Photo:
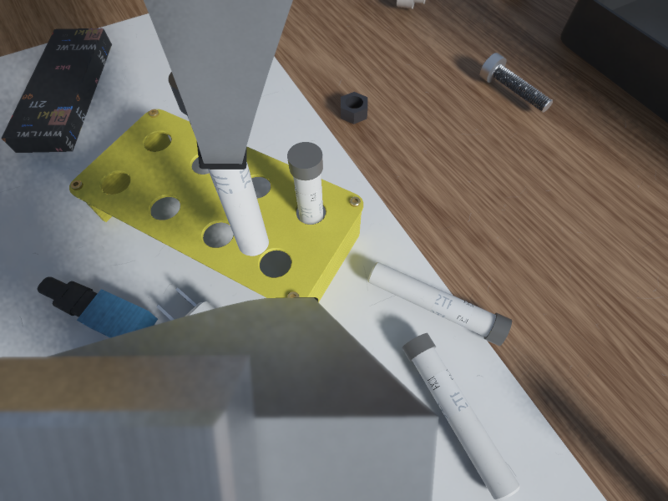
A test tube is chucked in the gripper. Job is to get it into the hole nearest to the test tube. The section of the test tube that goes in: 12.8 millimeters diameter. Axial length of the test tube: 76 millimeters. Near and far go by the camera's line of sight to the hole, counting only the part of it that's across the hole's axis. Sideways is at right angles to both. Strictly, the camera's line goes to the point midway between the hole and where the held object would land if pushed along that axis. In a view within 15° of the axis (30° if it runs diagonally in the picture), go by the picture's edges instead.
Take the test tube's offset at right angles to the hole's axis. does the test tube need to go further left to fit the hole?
no
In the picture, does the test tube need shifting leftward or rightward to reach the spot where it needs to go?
It needs shifting rightward.
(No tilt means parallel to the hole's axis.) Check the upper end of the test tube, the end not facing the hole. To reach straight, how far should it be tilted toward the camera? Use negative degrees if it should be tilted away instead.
7°
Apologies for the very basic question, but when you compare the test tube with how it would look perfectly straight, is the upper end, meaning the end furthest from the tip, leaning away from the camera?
Yes
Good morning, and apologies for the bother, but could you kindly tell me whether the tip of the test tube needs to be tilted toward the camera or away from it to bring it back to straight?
Away
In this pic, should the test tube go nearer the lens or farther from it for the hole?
Farther
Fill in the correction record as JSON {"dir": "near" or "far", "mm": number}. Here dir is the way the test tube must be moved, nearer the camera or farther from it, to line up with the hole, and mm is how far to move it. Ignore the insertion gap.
{"dir": "far", "mm": 3.4}
